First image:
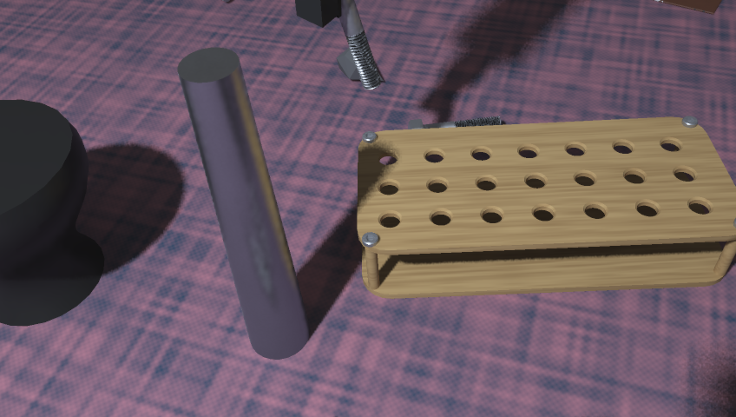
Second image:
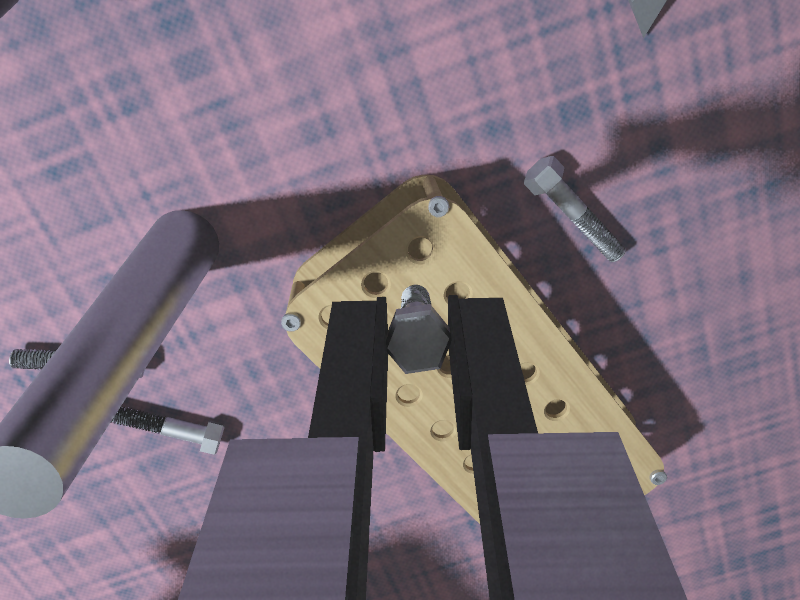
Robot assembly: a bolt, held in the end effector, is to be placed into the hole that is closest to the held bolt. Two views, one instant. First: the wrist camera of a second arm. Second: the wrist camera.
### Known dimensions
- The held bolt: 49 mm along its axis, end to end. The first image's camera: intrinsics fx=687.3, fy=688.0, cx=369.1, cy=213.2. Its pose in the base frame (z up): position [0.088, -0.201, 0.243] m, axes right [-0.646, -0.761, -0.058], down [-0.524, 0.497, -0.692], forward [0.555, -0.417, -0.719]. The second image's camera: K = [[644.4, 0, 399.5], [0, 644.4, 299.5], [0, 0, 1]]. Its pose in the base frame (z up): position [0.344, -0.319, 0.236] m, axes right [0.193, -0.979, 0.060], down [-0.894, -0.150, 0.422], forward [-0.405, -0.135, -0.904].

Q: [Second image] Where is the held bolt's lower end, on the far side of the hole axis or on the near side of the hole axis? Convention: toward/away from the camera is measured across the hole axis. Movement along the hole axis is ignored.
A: near side
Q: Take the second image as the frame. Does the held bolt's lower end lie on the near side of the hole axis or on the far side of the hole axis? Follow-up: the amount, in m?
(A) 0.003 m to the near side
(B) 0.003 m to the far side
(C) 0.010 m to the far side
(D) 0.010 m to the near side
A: A
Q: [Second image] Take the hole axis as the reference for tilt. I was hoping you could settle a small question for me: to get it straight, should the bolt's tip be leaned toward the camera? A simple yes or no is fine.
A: Yes
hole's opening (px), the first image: x=388, y=157
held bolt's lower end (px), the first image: x=372, y=85
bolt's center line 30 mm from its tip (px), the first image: x=350, y=19
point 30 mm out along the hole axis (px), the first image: x=385, y=104
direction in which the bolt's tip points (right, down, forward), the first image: [0.29, 0.73, 0.62]
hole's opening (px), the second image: x=420, y=250
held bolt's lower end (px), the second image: x=415, y=298
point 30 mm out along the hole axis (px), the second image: x=429, y=286
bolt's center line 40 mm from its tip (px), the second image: x=417, y=332
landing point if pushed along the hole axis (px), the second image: x=405, y=244
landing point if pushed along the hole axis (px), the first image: x=377, y=161
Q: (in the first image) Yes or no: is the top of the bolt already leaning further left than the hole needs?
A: yes
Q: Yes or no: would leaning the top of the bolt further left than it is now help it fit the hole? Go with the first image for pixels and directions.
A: no
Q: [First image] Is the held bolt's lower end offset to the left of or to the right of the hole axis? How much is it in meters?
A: left, 0.005 m
